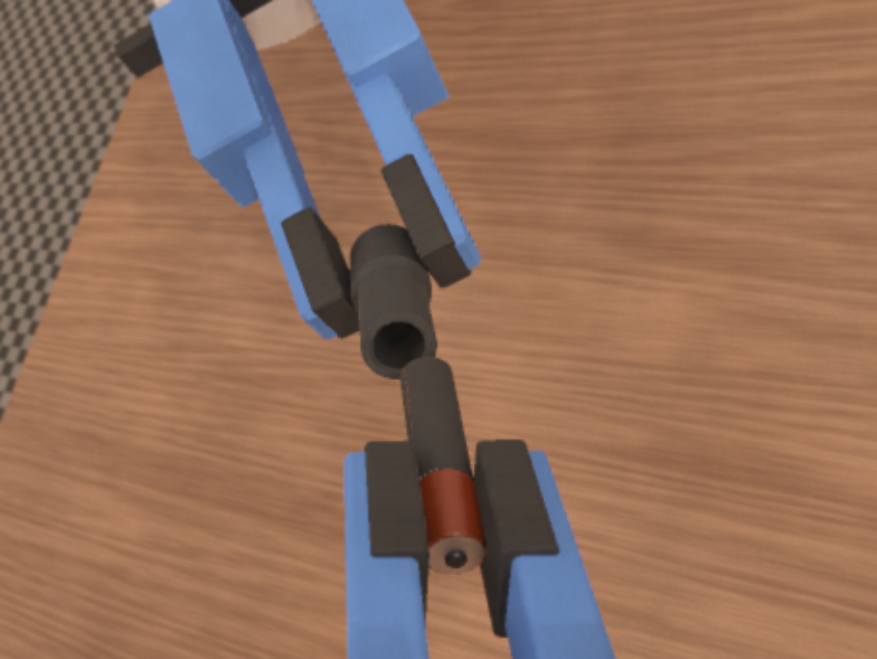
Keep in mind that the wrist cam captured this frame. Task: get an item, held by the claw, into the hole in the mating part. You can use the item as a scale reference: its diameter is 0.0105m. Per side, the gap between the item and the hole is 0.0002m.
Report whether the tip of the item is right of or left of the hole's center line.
right

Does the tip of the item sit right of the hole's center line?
yes

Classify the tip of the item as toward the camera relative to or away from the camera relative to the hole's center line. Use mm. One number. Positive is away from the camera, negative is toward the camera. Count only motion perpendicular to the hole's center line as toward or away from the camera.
2.7

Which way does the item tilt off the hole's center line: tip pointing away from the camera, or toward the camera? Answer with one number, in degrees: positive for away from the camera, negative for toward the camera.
-11

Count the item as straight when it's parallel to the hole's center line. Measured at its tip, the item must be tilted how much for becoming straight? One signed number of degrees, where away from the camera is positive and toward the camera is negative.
+11°

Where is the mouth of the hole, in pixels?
(399, 347)

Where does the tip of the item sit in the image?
(426, 375)

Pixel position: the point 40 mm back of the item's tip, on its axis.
(452, 535)

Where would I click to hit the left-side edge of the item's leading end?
(401, 379)

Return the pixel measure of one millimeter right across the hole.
4.9

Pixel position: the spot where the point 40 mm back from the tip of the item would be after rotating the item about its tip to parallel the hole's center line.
(449, 502)

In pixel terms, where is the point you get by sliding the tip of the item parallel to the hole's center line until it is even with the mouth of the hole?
(422, 355)

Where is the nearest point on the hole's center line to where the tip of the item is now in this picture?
(401, 367)
